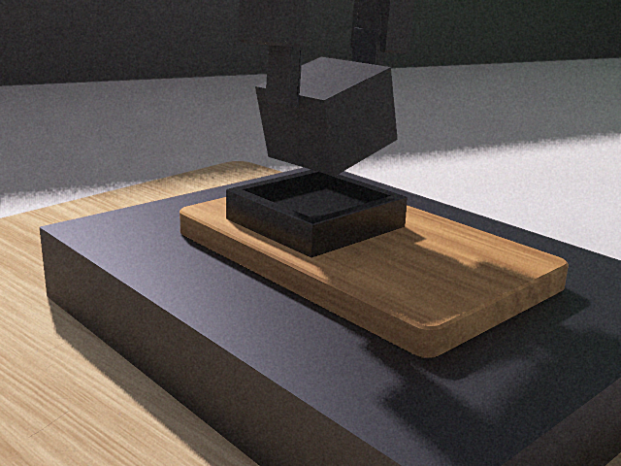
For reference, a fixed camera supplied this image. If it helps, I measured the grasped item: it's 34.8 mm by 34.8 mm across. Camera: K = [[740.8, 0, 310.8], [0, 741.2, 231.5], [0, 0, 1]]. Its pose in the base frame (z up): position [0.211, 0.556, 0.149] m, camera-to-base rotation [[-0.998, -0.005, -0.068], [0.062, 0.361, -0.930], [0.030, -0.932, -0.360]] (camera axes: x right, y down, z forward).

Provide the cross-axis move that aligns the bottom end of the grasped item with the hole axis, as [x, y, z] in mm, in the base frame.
[5.8, 3.0, 0.0]
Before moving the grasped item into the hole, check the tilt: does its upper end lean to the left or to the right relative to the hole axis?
left
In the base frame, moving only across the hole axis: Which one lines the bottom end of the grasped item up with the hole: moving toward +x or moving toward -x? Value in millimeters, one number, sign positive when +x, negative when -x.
5.8
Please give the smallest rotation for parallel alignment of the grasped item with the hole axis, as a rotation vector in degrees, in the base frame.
[8, -10, 0]
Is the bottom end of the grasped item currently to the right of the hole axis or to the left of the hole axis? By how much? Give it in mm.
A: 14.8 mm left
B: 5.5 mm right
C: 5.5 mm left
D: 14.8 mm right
B
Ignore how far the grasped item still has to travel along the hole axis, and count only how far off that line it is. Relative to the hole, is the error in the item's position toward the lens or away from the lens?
Away from the lens
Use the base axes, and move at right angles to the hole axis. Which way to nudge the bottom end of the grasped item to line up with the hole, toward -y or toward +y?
+y
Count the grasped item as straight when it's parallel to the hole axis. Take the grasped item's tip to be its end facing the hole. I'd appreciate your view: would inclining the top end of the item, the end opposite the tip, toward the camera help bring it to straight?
No
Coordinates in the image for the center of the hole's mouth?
(316, 192)
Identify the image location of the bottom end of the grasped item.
(332, 148)
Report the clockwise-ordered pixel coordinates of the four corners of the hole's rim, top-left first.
(242, 189), (318, 171), (391, 195), (313, 218)
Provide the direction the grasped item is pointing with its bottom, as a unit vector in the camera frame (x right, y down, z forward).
[0.14, 0.86, 0.49]
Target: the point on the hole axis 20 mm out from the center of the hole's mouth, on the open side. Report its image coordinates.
(318, 141)
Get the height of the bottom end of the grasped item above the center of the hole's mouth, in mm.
16.6 mm
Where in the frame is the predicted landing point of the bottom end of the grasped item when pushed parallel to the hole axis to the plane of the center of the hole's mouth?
(330, 190)
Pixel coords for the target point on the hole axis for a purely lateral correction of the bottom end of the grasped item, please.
(317, 150)
